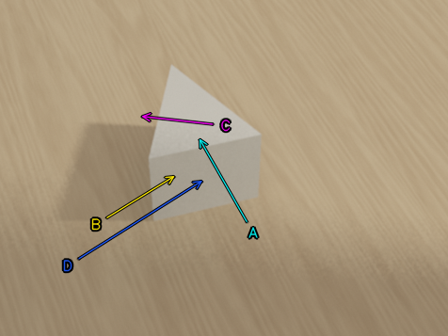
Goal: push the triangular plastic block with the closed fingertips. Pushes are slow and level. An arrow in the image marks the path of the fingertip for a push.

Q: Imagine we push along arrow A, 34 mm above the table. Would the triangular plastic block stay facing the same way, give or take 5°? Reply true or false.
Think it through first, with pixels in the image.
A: The push goes from (246, 221) to (200, 139).
In the image, it goes mostly up.
The center of mass is at (194, 149). Projected to the push's height, it's at (193, 127).
The push's line passes through the center of mass.
Pushing up, through the center of mass, slides it with almost no turn.
Answer: true
